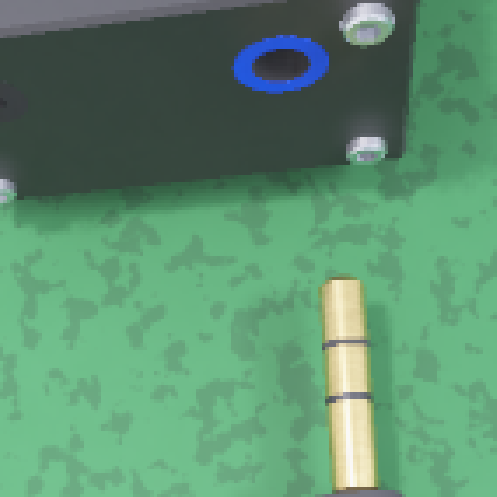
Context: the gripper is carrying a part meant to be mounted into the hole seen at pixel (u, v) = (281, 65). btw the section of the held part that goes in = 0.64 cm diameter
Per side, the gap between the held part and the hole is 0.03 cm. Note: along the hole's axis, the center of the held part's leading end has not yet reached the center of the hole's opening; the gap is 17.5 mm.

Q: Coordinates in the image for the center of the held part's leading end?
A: (341, 280)
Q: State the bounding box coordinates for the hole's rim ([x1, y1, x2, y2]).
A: [251, 48, 311, 82]
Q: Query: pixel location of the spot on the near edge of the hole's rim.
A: (279, 48)
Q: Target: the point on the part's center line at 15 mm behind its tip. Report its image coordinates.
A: (348, 386)
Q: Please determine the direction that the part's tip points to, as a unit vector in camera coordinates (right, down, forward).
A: [-0.05, -0.99, 0.15]
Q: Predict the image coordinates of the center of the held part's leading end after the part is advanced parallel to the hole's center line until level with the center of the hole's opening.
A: (333, 161)
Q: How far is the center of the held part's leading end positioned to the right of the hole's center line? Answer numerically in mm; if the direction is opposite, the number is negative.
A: 5.7
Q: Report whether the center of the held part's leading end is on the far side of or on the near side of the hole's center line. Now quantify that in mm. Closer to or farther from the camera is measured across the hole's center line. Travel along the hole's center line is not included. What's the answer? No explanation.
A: 25.1 mm to the far side
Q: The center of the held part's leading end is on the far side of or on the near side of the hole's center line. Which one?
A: Far side
